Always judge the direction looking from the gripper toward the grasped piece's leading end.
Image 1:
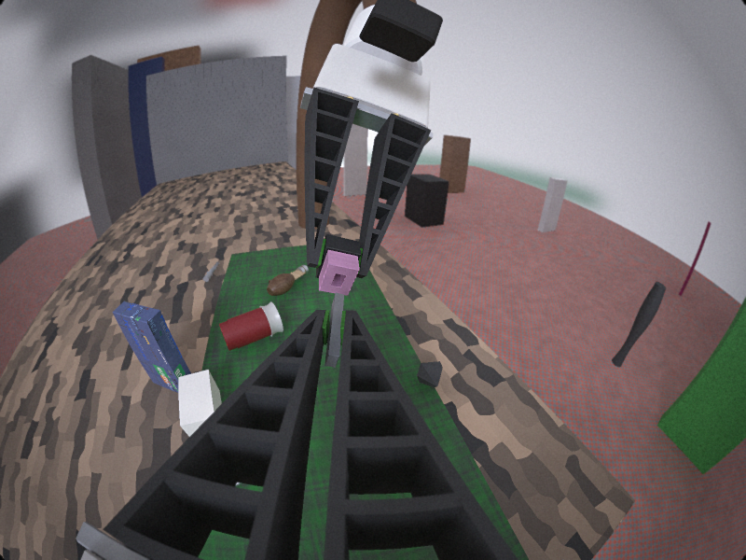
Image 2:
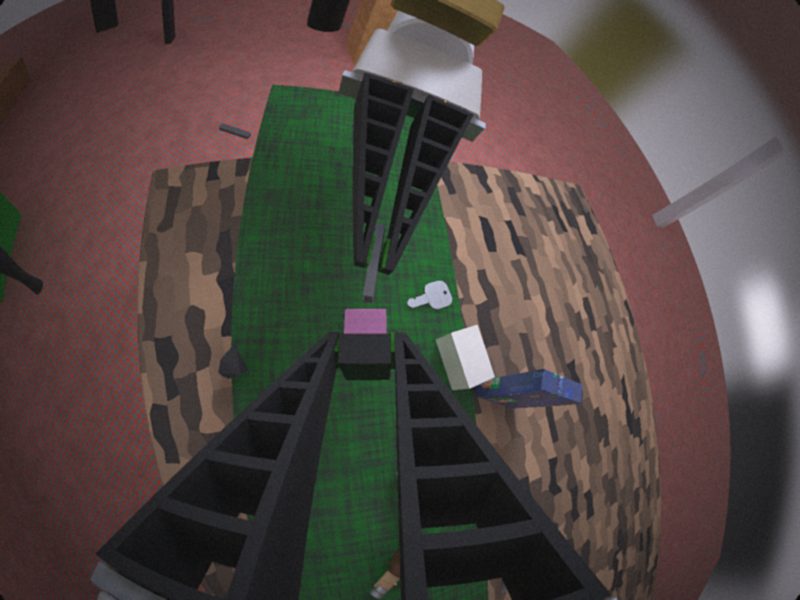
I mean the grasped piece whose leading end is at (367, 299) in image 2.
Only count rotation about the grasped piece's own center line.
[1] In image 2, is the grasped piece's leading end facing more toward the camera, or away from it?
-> toward
